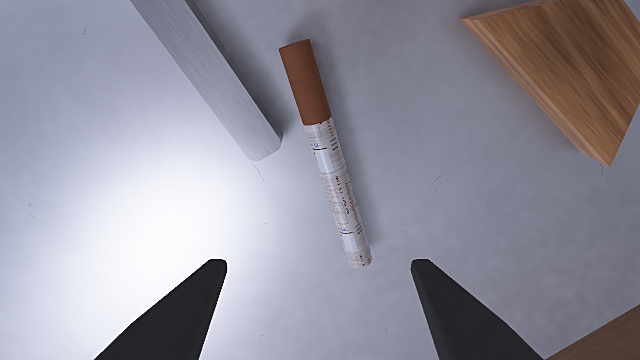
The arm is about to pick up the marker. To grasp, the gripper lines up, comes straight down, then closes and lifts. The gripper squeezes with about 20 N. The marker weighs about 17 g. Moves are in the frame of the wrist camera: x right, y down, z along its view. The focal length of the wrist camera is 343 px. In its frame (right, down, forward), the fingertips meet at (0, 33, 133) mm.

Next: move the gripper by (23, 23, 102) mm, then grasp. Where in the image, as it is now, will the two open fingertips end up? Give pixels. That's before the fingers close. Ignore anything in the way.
(301, 261) and (405, 261)

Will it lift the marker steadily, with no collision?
No
